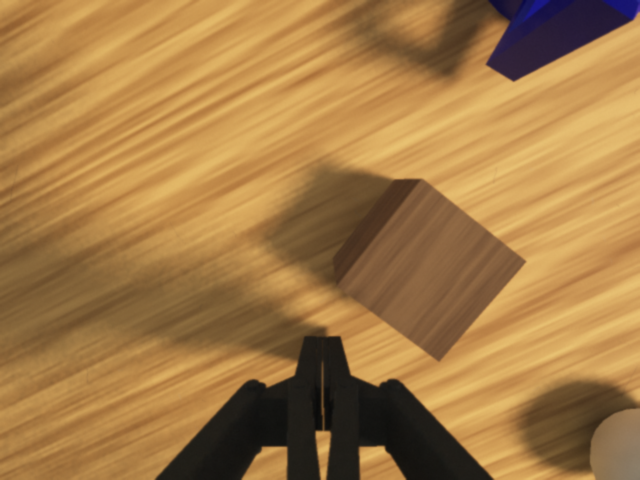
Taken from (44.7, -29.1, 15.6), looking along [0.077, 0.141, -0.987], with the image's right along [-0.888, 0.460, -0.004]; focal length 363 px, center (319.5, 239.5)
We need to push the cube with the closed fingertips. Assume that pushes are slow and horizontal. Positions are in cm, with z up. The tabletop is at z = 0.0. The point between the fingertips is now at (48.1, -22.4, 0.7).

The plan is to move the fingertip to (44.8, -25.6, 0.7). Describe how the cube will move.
It slides, and turns clockwise by about 15° (seen from above).

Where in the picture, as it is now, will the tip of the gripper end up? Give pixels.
(359, 257)

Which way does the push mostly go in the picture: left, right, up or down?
up

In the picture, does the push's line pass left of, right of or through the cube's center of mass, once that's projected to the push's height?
Left of it

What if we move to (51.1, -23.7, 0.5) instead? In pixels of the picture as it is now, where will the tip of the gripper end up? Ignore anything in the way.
(250, 355)

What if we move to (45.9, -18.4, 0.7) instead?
(407, 406)

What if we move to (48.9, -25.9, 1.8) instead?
(265, 301)

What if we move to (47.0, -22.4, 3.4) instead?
(349, 375)
